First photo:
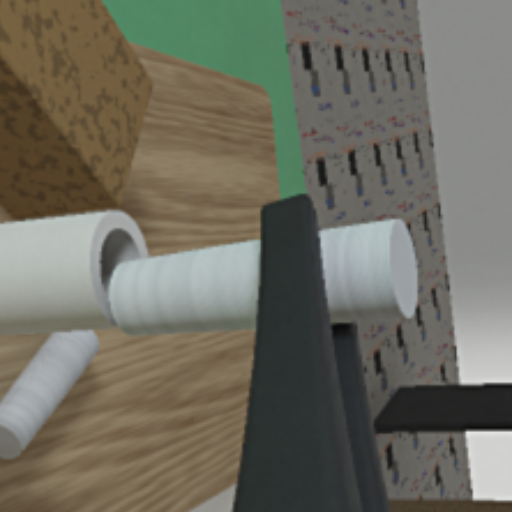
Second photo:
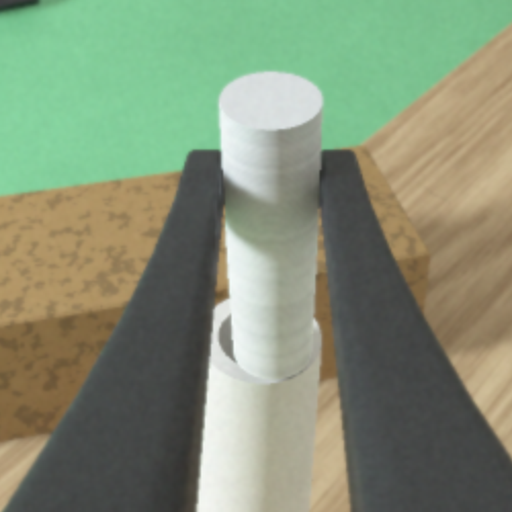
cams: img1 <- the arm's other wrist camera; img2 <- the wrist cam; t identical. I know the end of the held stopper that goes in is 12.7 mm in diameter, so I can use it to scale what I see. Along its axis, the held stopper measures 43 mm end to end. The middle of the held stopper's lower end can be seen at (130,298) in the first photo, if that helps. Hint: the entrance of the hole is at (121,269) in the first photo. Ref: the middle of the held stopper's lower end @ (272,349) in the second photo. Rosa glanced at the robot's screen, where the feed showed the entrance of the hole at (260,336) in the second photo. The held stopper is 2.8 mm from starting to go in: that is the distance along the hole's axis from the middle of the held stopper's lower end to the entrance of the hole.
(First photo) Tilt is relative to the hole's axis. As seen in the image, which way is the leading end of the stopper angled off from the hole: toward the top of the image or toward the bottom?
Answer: bottom
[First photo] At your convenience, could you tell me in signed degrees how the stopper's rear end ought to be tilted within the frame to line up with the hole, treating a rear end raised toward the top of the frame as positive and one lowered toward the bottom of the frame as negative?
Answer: -1.8°
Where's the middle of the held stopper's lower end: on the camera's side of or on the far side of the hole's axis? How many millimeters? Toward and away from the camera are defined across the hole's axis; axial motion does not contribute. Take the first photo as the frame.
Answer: camera's side, 3.0 mm
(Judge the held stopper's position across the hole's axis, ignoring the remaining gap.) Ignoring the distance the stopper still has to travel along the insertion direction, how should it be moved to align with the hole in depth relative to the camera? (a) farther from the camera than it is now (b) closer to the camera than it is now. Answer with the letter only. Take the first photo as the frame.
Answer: a
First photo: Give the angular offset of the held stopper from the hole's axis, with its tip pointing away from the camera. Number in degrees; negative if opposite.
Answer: +1.6
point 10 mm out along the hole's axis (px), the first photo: (179,264)
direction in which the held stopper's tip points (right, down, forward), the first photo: [-0.92, 0.11, 0.39]
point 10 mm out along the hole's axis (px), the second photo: (262,284)
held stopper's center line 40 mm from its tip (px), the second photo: (271,119)
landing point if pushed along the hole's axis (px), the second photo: (272,363)
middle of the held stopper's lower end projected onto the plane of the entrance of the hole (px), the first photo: (114,300)
